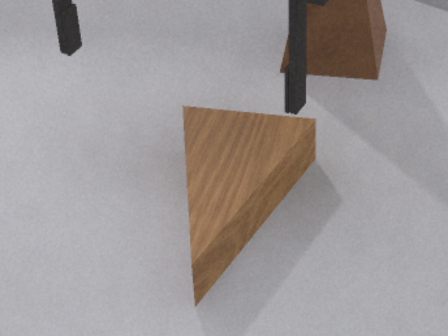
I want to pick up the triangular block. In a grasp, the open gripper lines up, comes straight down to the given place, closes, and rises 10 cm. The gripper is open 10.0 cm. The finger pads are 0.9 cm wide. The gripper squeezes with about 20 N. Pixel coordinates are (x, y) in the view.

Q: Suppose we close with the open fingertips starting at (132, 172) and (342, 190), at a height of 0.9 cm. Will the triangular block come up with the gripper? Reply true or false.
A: true
